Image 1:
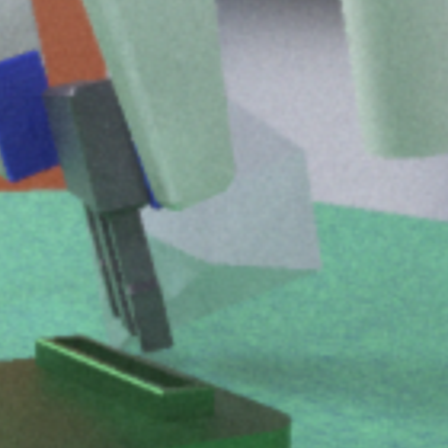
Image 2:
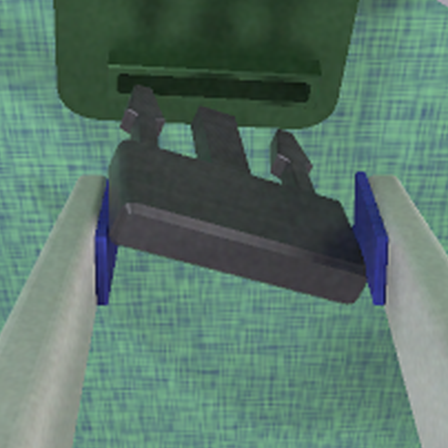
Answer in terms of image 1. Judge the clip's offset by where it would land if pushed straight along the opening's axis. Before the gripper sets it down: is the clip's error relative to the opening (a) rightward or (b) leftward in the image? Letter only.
a

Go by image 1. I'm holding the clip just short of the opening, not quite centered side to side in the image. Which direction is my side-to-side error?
Rightward.

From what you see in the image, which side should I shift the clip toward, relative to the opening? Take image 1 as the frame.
The left

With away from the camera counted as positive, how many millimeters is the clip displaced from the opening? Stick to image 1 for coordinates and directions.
1.7 mm

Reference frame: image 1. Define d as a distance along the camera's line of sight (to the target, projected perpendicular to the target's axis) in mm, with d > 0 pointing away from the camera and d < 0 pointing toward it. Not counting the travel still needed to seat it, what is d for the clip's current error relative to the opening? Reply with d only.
1.7

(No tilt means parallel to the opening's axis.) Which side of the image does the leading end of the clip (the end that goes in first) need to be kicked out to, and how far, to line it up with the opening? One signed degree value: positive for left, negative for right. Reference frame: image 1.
15°

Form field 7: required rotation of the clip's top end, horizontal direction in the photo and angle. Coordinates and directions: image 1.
Right, 15°

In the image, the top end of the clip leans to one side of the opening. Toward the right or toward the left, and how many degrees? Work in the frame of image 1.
Toward the left, 15°

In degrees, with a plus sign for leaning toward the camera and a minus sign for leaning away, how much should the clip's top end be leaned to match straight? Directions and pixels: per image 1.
-2°

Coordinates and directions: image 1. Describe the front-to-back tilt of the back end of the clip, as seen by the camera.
Leaning toward the camera

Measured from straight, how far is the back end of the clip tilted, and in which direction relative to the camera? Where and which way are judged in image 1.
2°, toward the camera
